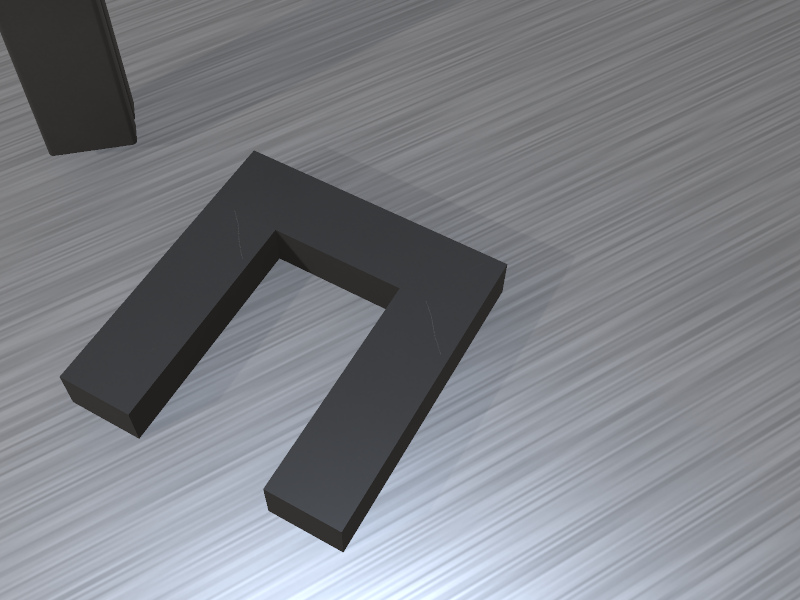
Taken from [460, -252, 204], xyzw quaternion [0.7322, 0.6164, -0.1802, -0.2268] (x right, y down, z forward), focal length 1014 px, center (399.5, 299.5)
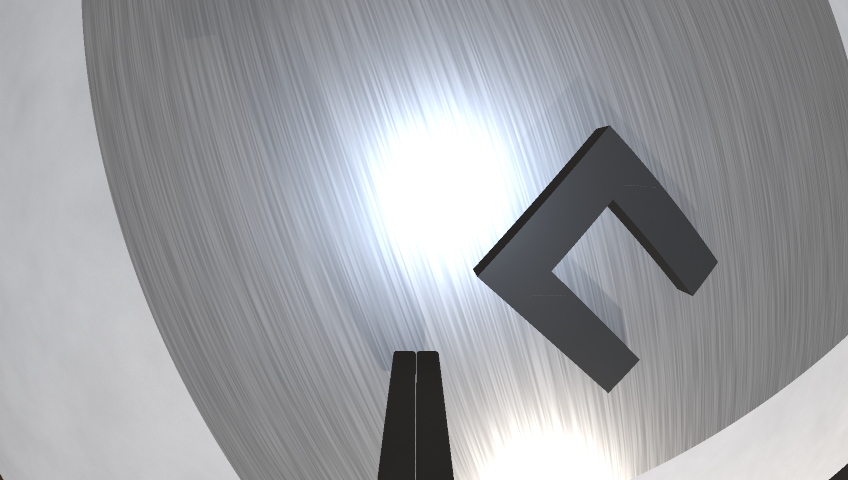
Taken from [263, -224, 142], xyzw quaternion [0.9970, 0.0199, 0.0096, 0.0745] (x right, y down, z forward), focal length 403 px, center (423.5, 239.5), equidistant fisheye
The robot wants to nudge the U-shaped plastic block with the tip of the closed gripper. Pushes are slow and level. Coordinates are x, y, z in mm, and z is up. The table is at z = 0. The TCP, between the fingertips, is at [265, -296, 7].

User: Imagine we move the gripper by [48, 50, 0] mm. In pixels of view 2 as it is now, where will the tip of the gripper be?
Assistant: [557, 251]

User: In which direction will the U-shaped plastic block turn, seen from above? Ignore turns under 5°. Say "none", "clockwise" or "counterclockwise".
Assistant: clockwise

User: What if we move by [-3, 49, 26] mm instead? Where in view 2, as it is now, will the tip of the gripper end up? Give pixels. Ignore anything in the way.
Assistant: [410, 263]
